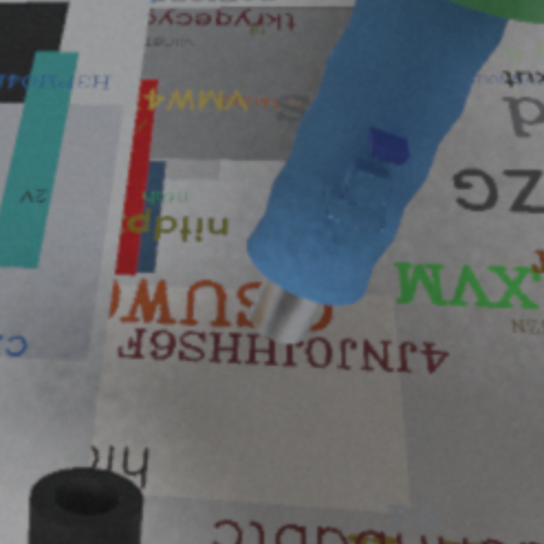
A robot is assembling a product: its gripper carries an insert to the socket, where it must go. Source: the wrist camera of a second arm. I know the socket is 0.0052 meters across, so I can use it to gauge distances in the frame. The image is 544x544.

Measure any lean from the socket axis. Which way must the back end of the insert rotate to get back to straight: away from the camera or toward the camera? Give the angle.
Away from the camera, 15°
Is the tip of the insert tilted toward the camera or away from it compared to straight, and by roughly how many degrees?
Away from the camera, 15°
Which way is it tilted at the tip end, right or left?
left
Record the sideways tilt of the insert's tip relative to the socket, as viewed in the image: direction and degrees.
Left, 15°
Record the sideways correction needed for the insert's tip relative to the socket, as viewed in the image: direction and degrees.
Right, 15°
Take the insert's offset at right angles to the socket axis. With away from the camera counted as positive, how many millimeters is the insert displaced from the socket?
9 mm
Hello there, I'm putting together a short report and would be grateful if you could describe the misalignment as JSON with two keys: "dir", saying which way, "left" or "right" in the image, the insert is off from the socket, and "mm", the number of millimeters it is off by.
{"dir": "right", "mm": 14}
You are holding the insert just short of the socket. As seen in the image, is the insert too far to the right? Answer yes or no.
Yes
